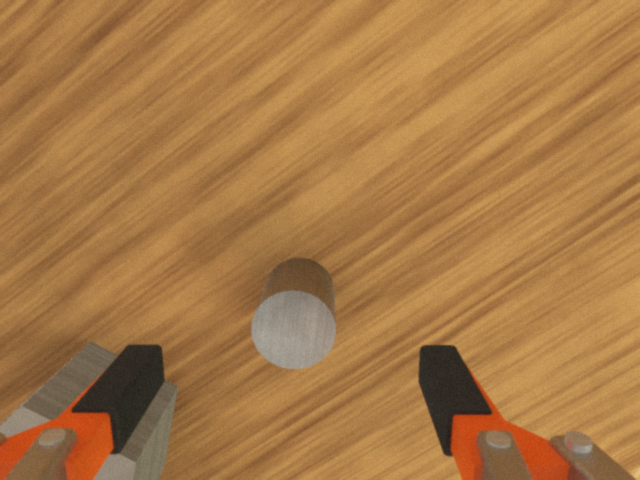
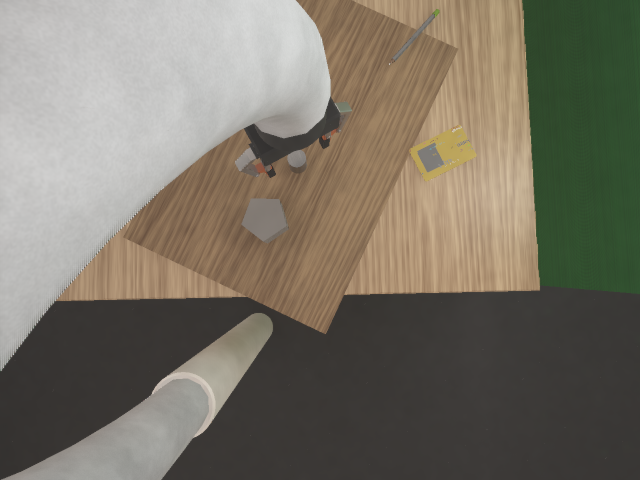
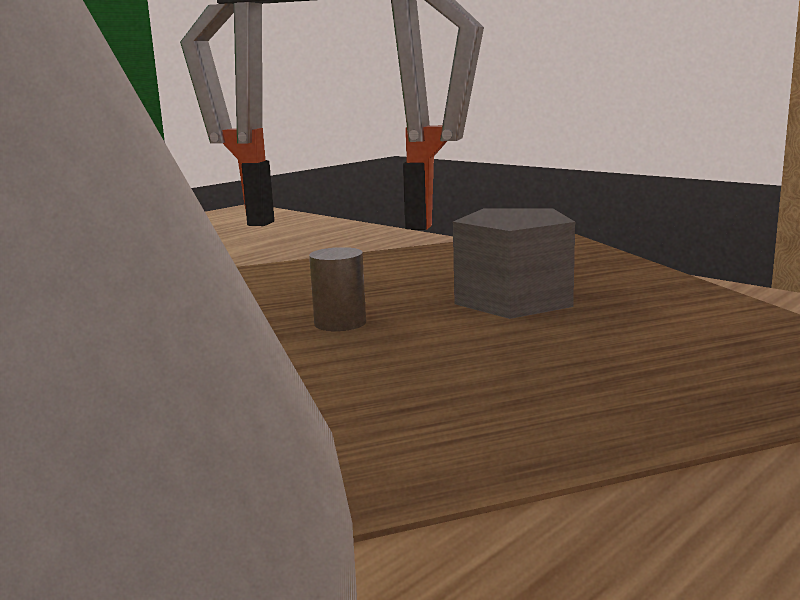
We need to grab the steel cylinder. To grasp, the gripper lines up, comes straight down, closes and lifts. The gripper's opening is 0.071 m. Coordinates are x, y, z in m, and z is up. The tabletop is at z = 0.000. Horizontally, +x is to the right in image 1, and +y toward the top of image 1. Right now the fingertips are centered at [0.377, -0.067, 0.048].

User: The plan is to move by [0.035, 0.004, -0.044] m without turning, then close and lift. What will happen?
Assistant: A finger hits the steel cylinder on the way in.

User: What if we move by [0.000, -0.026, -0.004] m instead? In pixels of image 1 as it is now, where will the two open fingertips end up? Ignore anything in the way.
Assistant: [174, 437] and [412, 439]

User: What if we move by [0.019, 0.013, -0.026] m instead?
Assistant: [245, 288] and [465, 288]

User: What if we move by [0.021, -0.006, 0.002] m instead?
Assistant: [238, 388] and [496, 389]

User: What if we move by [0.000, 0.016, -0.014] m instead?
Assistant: [174, 294] and [412, 294]

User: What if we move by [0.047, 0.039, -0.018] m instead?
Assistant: [333, 215] and [576, 215]

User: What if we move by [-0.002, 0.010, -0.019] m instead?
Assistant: [174, 303] and [401, 303]
